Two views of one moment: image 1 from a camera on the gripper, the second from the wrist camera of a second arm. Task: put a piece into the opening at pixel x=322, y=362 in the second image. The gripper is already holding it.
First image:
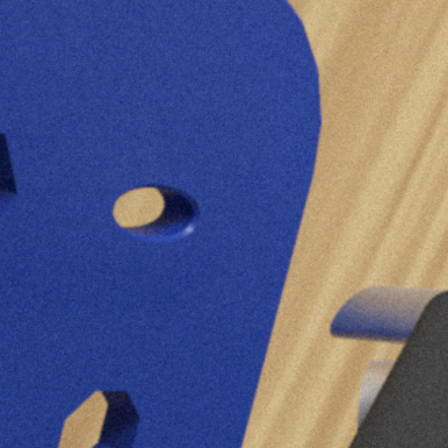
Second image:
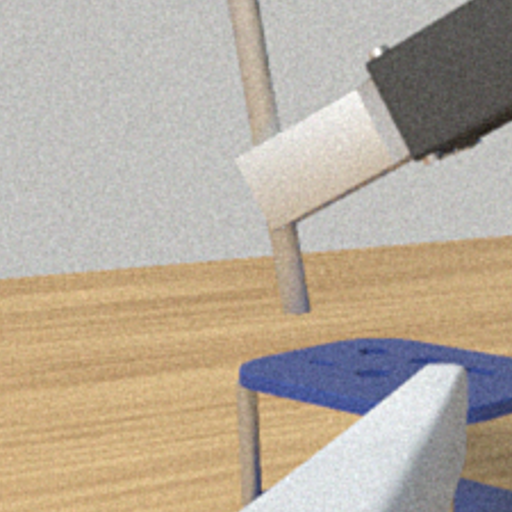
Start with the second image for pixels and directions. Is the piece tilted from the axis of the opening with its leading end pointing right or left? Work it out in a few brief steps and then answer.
Leading end at (297, 312)
50 mm back along its center line: (261, 104)
If it were straight, that would be at (289, 98)
The difference has a component of 28.2 px left
At about 4.41 px/mm, that's 28.2 / 4.41 = 6.4 mm
Its rear end leans asin(6.4 / 50) = 7° that way, so its leading end points right
Answer: Right

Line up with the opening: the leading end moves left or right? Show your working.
Leading end at (297, 312), opening at (322, 362)
Gap along the axis ≈ 9.8 mm
Pushed straight in, it lands at (298, 352)
Its miss has a component of 23.1 px left
Scale that way ≈ 4.23 px/mm
Offset = 23.1 / 4.23 = 5.5 mm
Answer: Right

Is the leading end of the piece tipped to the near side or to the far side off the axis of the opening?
Far side

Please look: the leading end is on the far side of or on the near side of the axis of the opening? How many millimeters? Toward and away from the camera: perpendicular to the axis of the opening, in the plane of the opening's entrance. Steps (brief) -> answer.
The second image: leading end at (297, 312), opening at (322, 362)
The first image: leading end at (355, 311), opening at (158, 213)
Let g be the gap along the axis, d the offset away from the second image's camera, and s the offset to the right in the second image
s ≈ -5.5 mm
In the second image it looks 12.1 mm out along the axis: 0.98 g + 0.21 d = 12.1
In the first image it looks 2.4 mm across the axis (down is positive): 0.56 d + 0.83 s = 2.4
Solving: g = 9.7 mm, d = 12.4 mm
Answer: Far side, 12.4 mm

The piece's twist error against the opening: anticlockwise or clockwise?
The twist error is anticlockwise.

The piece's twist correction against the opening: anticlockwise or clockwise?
The twist correction is clockwise.

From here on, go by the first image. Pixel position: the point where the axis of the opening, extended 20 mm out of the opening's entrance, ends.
(372, 283)

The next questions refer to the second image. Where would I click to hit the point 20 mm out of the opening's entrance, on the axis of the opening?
(319, 277)

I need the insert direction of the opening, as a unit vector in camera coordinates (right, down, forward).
[0.01, 0.97, 0.24]

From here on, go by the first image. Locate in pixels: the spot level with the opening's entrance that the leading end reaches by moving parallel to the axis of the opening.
(260, 278)
